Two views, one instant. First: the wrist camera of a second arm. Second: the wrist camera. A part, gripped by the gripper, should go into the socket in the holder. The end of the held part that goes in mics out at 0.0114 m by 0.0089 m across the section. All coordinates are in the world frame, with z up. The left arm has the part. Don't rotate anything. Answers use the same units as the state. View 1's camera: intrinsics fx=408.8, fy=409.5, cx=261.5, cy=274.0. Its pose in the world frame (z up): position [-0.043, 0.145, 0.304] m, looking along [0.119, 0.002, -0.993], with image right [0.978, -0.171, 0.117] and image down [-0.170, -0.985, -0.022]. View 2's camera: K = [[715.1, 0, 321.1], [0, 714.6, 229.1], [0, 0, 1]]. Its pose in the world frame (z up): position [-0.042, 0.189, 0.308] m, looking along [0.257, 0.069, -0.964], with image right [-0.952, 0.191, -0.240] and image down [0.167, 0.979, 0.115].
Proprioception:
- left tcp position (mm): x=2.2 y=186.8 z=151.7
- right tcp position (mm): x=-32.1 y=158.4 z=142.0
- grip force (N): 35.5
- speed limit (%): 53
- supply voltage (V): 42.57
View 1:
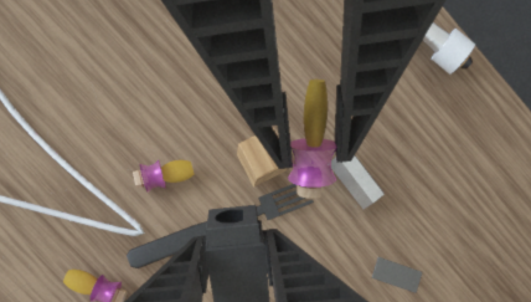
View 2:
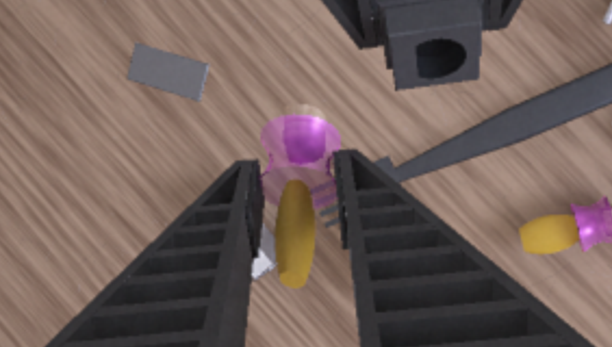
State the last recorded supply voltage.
42.57 V
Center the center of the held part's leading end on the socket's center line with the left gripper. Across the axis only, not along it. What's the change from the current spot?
x=-33.3 y=-4.9 z=7.9
